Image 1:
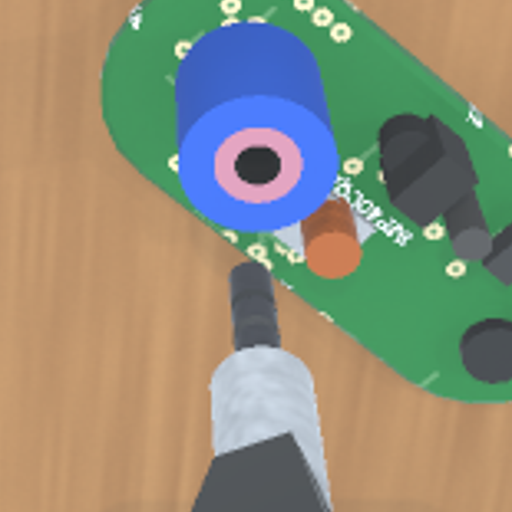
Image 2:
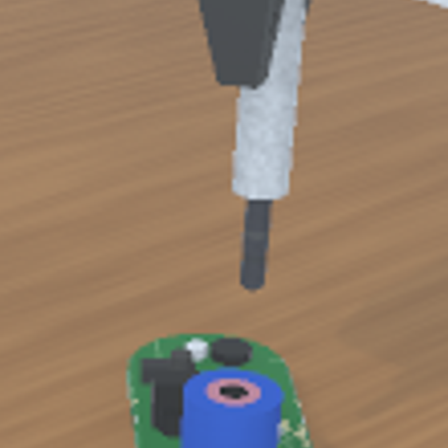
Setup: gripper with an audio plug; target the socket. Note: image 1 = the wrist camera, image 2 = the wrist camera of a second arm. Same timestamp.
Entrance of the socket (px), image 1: (257, 165)
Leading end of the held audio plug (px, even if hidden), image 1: (250, 275)
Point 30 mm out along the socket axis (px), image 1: (284, 378)
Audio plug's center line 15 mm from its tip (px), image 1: (262, 397)
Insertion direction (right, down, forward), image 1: [0.05, -0.40, 0.91]
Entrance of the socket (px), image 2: (233, 392)
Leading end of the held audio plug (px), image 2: (251, 286)
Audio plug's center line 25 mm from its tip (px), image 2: (267, 108)
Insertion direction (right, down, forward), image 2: [-0.03, 0.81, 0.58]
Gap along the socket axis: 1.71 cm
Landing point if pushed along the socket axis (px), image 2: (242, 396)
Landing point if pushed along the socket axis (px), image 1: (238, 165)
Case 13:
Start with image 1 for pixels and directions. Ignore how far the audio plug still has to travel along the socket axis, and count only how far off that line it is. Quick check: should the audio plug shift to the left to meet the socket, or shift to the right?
It should shift to the right.
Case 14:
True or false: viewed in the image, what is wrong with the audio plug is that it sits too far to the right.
False
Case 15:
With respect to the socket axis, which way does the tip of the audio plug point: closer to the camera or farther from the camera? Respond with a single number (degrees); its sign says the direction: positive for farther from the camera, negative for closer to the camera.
0
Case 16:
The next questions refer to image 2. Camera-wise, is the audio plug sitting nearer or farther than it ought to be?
nearer
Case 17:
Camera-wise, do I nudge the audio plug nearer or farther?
farther
